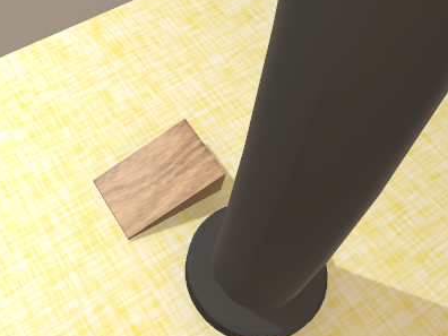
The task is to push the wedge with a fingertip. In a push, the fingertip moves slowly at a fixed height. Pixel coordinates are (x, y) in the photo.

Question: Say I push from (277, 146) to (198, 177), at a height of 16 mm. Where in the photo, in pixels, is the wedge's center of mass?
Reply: (169, 174)

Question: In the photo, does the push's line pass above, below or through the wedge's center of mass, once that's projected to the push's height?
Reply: Below it

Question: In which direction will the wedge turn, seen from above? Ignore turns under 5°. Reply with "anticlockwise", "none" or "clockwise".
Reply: clockwise
